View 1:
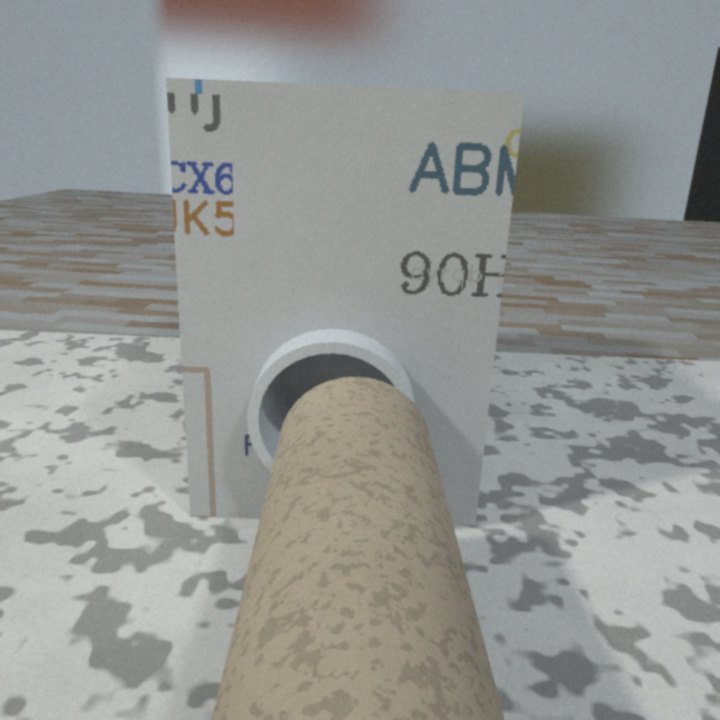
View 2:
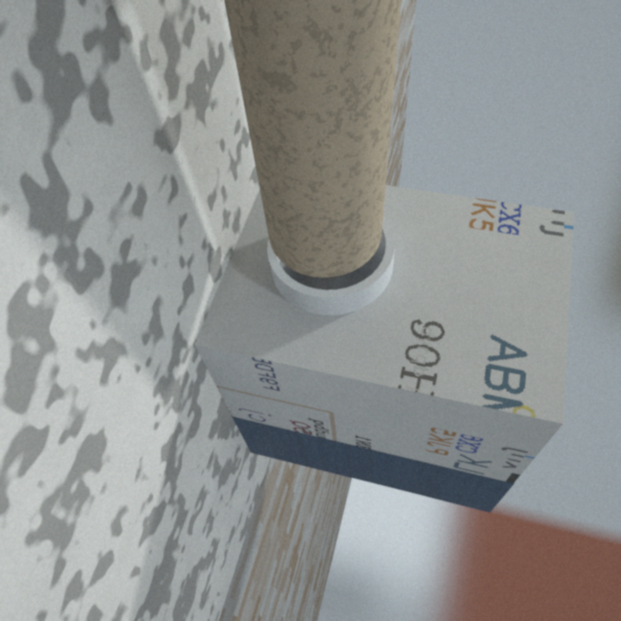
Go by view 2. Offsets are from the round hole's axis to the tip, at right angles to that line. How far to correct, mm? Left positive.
-1.2 mm

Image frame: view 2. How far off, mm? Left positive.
1.2 mm

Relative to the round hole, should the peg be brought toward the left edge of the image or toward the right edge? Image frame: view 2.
It should be brought toward the right edge.

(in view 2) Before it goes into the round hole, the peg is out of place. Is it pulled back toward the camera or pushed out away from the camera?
Pulled back
